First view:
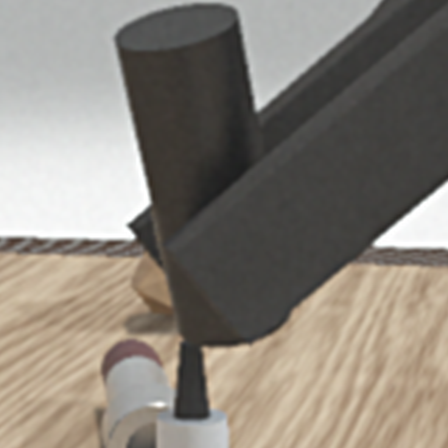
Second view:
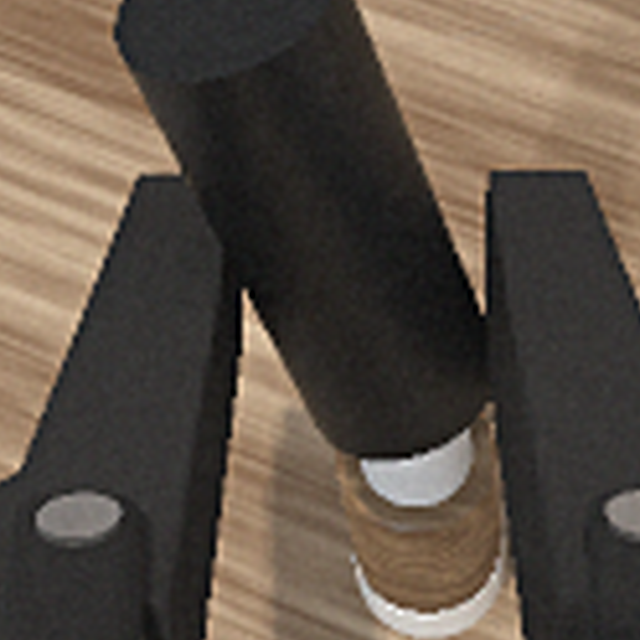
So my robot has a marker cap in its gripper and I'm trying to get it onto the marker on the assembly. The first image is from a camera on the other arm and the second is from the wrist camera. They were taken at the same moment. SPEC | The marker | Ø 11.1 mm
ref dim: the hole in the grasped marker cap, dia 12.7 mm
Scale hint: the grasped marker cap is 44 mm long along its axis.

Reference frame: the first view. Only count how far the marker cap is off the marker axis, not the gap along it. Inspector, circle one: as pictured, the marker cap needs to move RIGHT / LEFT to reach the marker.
Left
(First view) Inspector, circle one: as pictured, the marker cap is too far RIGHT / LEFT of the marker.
Right
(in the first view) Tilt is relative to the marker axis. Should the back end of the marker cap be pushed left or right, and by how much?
Right, 10°
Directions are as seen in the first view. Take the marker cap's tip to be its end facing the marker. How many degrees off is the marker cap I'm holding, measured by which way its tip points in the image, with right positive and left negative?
10°
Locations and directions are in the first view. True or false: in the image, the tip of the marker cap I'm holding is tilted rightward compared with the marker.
True
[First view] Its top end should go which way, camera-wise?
Away from the camera.
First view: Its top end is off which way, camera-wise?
Toward the camera.
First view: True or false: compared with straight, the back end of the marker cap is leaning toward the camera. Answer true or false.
true
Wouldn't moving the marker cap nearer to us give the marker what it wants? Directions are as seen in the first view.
Yes
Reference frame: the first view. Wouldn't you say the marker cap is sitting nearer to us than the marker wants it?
No
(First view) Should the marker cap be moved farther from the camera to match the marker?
No
